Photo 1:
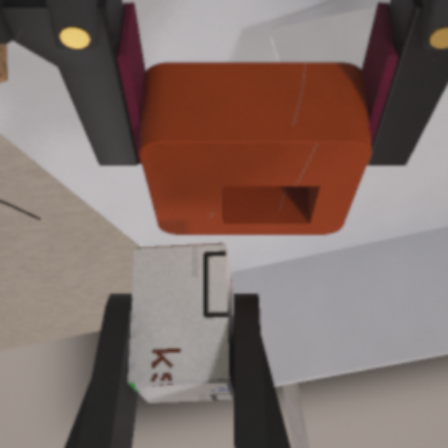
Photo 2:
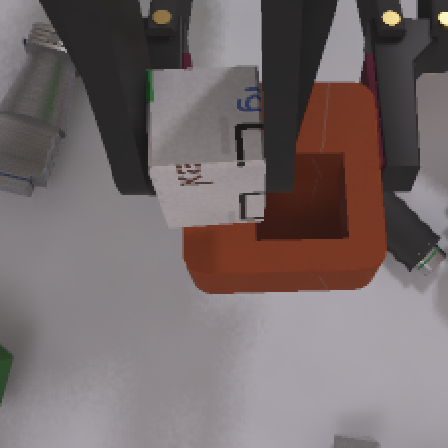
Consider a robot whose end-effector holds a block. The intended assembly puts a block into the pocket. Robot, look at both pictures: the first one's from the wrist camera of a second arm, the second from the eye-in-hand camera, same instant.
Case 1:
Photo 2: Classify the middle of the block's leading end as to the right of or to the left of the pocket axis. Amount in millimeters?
18.2 mm left
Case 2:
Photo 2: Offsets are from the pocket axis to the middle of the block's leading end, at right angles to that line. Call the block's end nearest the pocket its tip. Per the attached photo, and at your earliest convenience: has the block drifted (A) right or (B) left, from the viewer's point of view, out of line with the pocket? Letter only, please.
B
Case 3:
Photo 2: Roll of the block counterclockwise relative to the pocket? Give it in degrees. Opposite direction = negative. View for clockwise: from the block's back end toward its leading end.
3.7
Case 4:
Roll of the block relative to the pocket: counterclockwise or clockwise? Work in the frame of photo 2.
Counterclockwise
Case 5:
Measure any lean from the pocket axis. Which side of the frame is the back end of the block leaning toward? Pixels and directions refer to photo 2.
Right
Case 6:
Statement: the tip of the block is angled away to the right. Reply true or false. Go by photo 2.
false
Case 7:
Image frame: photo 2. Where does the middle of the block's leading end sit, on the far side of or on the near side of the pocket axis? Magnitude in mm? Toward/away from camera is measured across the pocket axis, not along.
0.9 mm to the near side
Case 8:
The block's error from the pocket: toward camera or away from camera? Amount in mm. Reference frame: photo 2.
Toward camera, 0.9 mm.
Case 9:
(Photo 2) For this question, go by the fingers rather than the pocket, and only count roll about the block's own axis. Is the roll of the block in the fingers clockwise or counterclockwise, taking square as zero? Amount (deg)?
3.7 deg counterclockwise
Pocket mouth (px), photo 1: (268, 206)
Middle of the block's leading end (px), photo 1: (185, 260)
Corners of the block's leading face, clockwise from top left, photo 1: (138, 247), (222, 242), (228, 271), (152, 275)
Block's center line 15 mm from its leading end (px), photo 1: (185, 328)
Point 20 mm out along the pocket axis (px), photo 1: (270, 293)
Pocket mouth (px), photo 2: (300, 195)
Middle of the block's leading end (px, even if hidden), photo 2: (214, 182)
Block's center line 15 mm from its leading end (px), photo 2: (209, 149)
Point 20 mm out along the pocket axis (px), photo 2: (304, 158)
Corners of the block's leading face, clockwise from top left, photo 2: (168, 146), (253, 141), (260, 219), (172, 225)
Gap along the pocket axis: 12.0 mm
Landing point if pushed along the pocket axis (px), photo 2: (218, 203)
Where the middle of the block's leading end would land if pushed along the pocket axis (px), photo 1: (187, 209)
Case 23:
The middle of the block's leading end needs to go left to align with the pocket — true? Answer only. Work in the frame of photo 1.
No
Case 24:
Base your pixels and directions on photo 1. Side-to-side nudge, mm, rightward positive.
18.1 mm
